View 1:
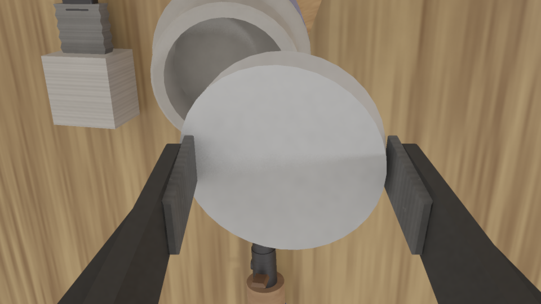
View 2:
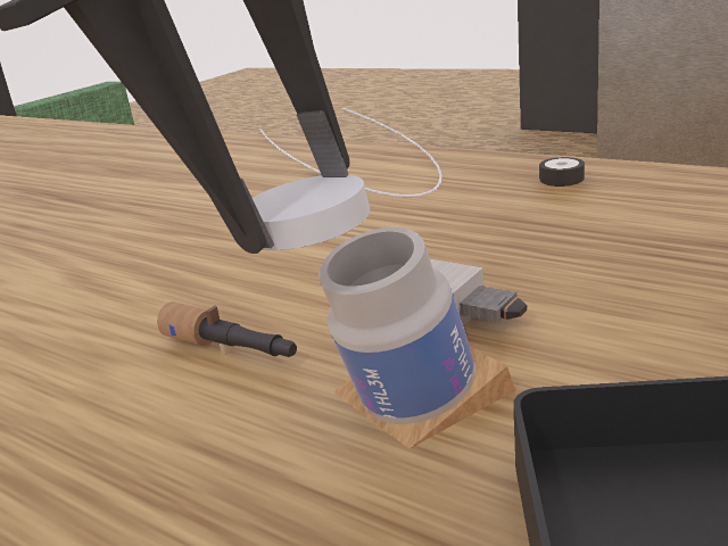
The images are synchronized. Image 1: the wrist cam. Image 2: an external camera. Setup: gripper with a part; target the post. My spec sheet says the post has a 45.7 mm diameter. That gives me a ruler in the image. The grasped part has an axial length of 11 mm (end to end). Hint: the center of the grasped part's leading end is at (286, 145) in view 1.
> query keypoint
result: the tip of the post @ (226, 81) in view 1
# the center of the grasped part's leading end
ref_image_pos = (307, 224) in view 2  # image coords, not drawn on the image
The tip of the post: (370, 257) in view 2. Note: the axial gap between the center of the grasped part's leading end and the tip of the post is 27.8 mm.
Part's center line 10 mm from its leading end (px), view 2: (301, 199)
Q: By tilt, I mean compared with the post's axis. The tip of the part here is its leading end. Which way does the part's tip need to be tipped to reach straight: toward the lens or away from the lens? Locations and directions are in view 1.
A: Away from the lens, by 1.9°.
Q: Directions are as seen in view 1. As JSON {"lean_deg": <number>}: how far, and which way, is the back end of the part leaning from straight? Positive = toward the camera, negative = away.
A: {"lean_deg": -1.9}
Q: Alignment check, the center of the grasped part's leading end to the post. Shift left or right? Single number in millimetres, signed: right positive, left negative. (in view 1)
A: -17.7
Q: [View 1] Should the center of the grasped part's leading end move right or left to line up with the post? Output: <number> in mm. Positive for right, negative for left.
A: -17.7
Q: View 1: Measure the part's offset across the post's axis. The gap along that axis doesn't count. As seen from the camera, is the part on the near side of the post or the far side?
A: far
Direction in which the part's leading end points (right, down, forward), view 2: [0.22, 0.90, 0.39]
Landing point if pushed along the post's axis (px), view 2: (332, 281)
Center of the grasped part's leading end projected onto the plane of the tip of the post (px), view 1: (283, 105)
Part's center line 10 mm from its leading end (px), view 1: (279, 163)
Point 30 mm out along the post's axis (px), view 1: (217, 120)
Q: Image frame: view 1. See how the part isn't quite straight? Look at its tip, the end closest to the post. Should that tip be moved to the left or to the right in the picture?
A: Left
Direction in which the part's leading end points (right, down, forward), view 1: [0.19, -0.46, 0.87]
